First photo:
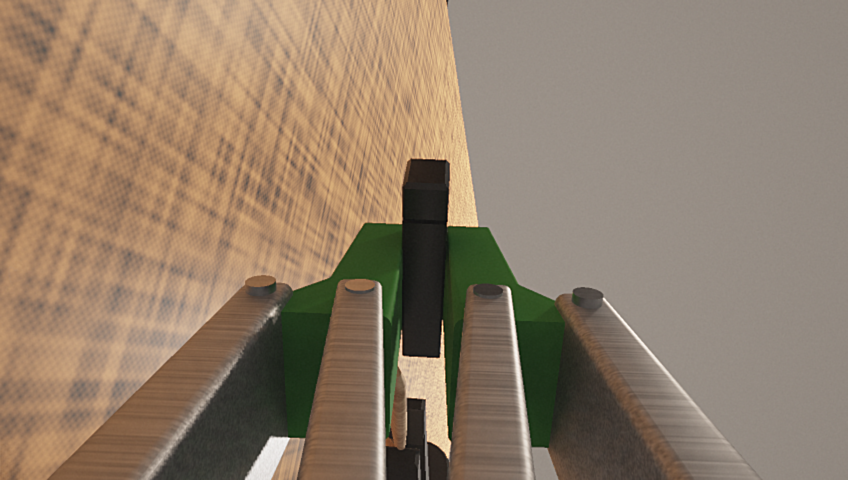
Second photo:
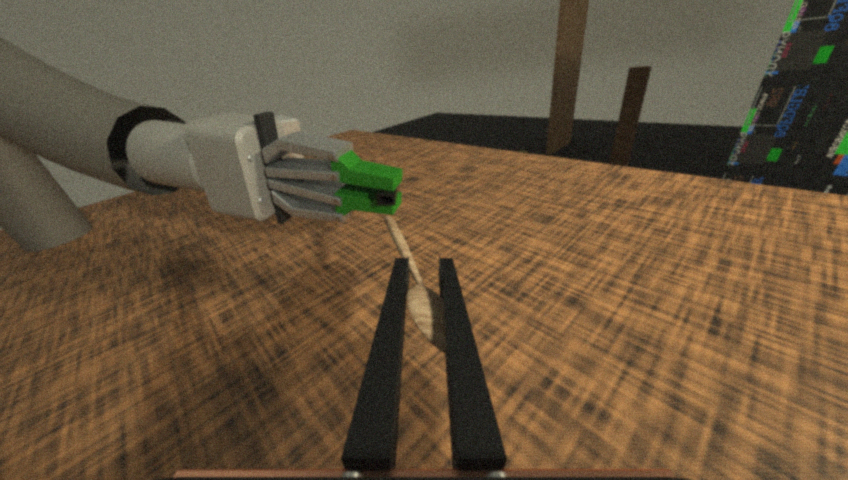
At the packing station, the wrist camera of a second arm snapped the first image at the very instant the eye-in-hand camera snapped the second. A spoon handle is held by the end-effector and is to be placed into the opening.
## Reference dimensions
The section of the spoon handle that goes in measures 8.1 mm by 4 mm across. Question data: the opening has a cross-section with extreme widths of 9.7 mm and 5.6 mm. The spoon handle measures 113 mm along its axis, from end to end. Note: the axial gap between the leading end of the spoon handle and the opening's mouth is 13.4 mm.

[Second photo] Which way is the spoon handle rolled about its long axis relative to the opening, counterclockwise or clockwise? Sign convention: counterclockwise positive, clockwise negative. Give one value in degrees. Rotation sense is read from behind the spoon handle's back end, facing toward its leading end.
-30
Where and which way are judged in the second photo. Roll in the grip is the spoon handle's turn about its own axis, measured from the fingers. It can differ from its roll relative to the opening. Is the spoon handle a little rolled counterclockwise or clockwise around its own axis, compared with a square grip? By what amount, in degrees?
clockwise, 32°
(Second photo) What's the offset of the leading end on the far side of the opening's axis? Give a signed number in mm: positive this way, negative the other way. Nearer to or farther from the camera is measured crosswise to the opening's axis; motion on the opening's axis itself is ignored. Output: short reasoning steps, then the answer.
The second photo: leading end at (388, 217), opening at (385, 199)
The first photo: leading end at (394, 369), opening at (422, 339)
Let g be the gap along the axis, d the offset away from the second photo's camera, and s the offset to the right in the second photo
s ≈ 4.3 mm
In the second photo it looks 11.5 mm out along the axis: 0.44 g + 0.9 d - 0.02 s = 11.5
In the first photo it looks 7.8 mm out along the axis: 0.73 g + 0.13 d - 0.67 s = 7.8
Solving: g = 13.5 mm, d = 6.3 mm
=> 6.3
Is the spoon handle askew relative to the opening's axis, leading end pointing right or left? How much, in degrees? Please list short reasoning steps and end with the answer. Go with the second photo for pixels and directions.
Leading end at (388, 217)
50 mm back along its center line: (408, 260)
If it were straight, that would be at (379, 261)
The difference has a component of 28.7 px right
At about 1.82 px/mm, that's 28.7 / 1.82 = 15.8 mm
Its back end leans asin(15.8 / 50) = 18° that way, so its leading end points left
=> left, 18°
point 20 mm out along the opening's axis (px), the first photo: (421, 396)
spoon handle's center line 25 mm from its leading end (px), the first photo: (396, 406)
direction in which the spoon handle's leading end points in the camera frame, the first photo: [0.02, -0.63, -0.78]
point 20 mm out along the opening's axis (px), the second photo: (382, 212)
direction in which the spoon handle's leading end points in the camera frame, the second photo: [-0.32, -0.53, 0.79]
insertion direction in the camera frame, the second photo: [0.00, -0.54, 0.84]
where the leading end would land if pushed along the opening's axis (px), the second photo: (390, 209)
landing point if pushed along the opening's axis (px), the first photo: (394, 329)
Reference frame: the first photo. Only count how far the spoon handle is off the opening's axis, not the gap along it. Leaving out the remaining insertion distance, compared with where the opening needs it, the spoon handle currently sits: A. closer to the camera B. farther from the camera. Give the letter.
B
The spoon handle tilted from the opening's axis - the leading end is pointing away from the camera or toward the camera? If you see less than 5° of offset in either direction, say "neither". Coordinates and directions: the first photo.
toward
